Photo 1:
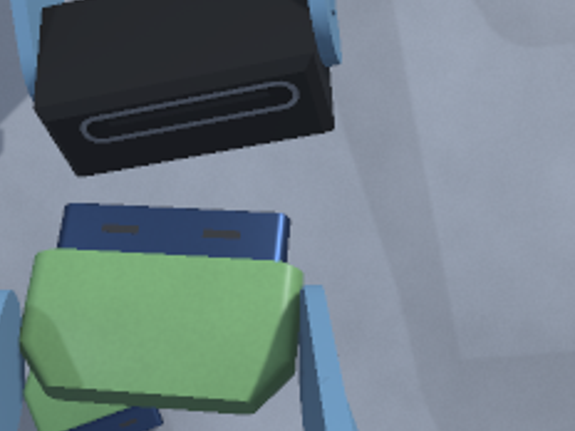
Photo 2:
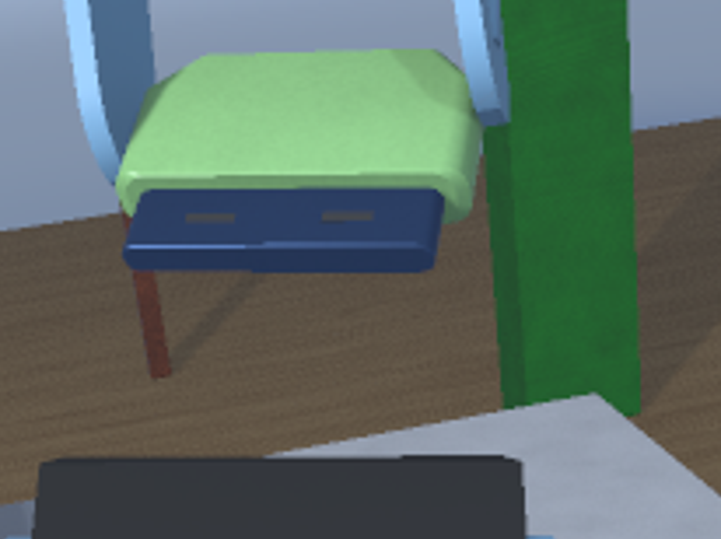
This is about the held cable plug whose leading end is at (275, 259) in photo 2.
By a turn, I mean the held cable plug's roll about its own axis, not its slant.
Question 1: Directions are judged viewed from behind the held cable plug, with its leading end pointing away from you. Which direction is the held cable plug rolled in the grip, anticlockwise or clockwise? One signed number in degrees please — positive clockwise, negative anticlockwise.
-6
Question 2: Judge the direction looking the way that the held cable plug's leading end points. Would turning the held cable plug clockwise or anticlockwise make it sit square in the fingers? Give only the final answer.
Clockwise
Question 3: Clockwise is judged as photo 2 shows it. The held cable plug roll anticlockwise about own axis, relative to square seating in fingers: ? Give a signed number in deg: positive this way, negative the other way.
-6
